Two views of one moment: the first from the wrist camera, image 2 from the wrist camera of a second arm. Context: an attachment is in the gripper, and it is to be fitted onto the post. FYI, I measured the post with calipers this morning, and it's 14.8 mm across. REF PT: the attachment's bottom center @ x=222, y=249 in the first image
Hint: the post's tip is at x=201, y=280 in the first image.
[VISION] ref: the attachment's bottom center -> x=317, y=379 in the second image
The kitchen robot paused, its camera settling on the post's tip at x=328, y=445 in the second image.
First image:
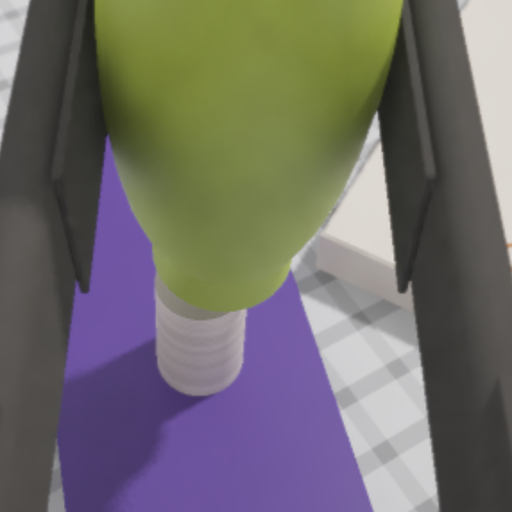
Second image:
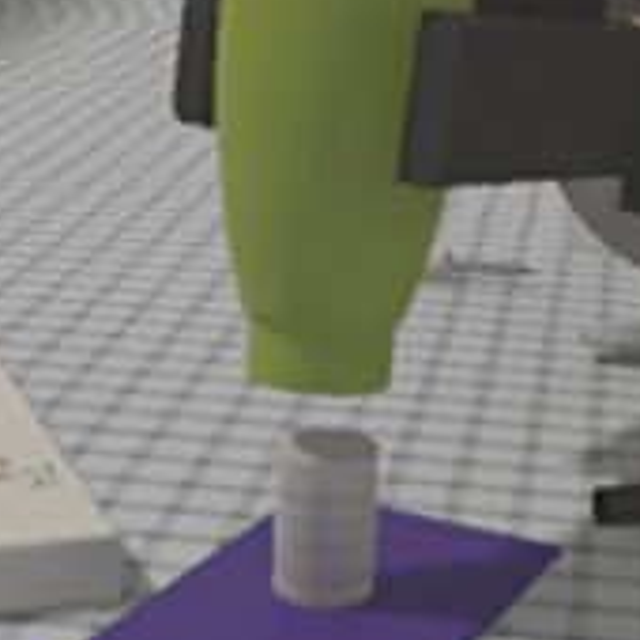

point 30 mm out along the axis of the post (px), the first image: x=204, y=150
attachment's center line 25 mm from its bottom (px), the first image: x=232, y=149
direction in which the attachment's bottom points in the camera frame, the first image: [-0.07, 0.66, 0.75]
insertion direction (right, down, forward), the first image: [-0.04, 0.74, 0.67]
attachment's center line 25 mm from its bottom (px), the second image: x=331, y=204
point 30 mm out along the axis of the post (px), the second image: x=336, y=241
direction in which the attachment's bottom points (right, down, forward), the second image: [-0.09, 0.96, 0.28]
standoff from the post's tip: 9.0 mm
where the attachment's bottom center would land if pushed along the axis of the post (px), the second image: x=315, y=438
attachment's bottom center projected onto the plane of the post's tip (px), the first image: x=221, y=284
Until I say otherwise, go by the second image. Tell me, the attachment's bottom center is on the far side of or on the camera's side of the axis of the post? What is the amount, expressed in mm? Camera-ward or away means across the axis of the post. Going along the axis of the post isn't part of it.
far side, 2.6 mm
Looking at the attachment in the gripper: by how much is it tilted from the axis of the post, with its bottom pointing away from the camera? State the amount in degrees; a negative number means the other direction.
-6
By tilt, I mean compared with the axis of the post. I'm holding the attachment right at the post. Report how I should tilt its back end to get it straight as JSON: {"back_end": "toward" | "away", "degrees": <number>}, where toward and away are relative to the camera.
{"back_end": "toward", "degrees": 6}
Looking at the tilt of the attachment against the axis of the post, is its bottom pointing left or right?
left
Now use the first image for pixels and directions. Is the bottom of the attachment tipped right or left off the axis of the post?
left
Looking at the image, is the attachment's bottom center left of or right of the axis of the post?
right
